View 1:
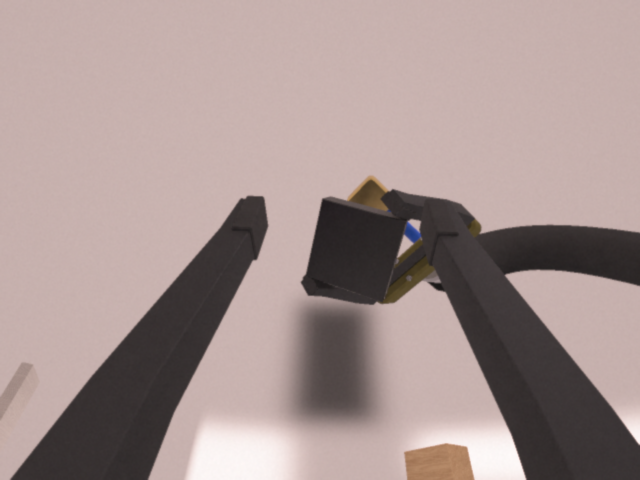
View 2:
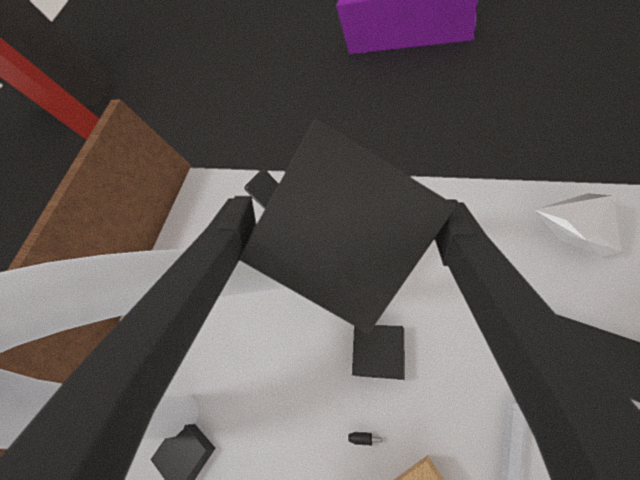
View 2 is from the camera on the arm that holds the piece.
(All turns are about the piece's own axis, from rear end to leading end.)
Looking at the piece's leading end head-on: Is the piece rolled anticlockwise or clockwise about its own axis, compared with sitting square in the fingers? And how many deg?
Anticlockwise, 30°

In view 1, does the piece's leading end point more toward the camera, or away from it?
Toward

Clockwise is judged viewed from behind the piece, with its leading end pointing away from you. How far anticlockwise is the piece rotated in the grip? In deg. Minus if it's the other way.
-30

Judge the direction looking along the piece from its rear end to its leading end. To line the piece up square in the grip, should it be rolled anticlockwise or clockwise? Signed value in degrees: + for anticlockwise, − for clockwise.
+30
